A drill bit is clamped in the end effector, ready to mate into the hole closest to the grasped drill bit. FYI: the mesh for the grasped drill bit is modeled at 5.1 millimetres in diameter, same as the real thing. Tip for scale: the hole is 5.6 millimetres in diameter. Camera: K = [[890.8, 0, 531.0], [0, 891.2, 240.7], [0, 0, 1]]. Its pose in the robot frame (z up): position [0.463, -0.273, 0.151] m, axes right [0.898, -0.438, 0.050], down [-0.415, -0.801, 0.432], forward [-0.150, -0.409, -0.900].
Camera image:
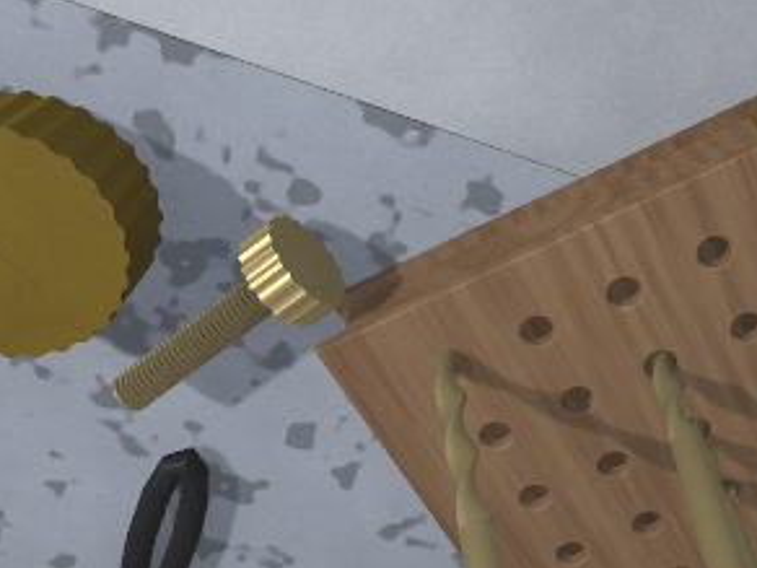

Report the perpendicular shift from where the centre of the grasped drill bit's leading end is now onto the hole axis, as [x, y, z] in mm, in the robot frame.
[0.3, -3.3, 0.0]
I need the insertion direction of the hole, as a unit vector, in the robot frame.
[0.00, 0.00, -1.00]
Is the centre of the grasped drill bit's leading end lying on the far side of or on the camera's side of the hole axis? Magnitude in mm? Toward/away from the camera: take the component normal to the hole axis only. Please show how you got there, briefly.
Leading end at (443, 358), hole at (453, 370)
Gap along the axis ≈ 0.4 mm
Pushed straight in, it lands at (443, 356)
Its miss has a component of 12.8 px towards the camera
Scale that way ≈ 4.87 px/mm
Offset = 12.8 / 4.87 = 2.6 mm
Answer: camera's side, 2.6 mm
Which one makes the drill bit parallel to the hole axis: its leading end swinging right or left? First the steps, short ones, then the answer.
Leading end at (443, 358)
30 mm back along its center line: (468, 484)
If it were straight, that would be at (434, 474)
The difference has a component of 34.4 px right
At about 7.03 px/mm, that's 34.4 / 7.03 = 4.9 mm
Its tail end leans asin(4.9 / 30) = 9° that way, so its leading end points left
Answer: right
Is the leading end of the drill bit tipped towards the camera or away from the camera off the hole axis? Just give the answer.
towards
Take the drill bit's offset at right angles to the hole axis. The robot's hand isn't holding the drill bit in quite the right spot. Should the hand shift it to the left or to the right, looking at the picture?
It should shift it to the right.
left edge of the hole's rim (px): (437, 369)
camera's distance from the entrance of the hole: 15.7 cm
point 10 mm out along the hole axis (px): (451, 404)
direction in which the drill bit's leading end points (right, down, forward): [-0.21, -0.50, 0.84]
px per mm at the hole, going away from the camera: 4.8
